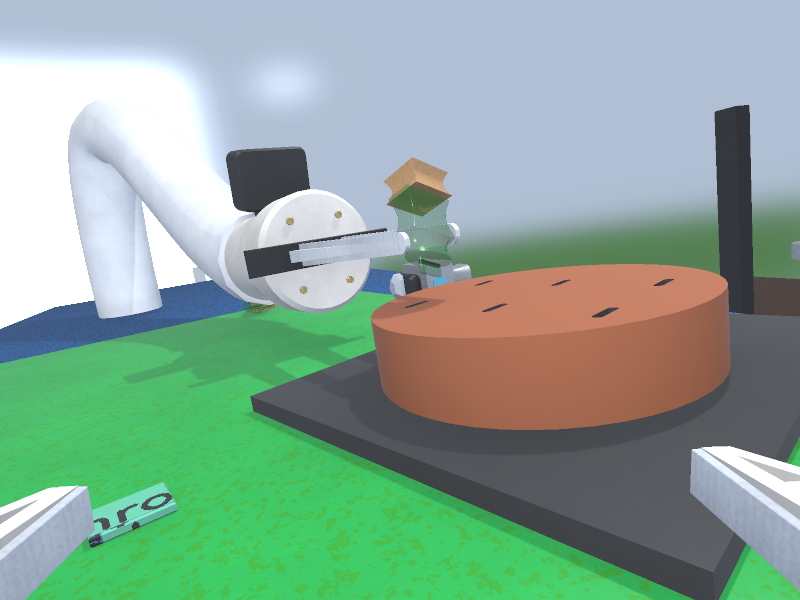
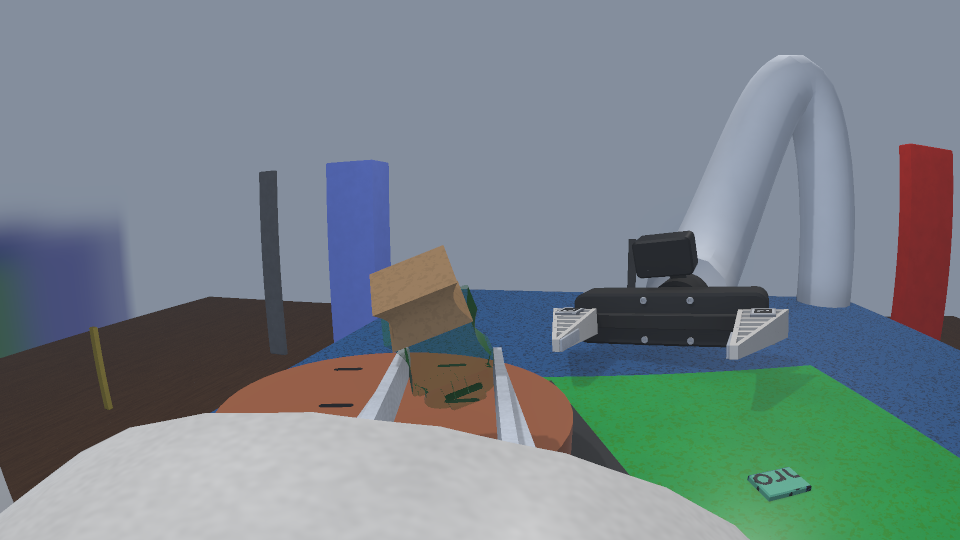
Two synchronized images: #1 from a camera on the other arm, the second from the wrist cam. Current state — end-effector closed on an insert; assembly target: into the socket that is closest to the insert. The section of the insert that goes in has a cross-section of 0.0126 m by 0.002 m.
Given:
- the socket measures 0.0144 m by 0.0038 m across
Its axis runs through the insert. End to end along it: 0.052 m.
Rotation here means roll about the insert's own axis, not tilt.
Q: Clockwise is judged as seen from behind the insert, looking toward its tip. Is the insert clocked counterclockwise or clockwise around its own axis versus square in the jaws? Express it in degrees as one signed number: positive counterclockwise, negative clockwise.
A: +13
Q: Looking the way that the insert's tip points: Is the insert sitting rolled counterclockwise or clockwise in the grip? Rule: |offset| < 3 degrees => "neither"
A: counterclockwise
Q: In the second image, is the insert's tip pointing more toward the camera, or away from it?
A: away
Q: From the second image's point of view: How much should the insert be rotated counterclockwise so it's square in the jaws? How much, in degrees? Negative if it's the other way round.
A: -13
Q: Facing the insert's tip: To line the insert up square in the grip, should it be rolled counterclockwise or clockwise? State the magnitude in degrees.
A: counterclockwise, 13 degrees
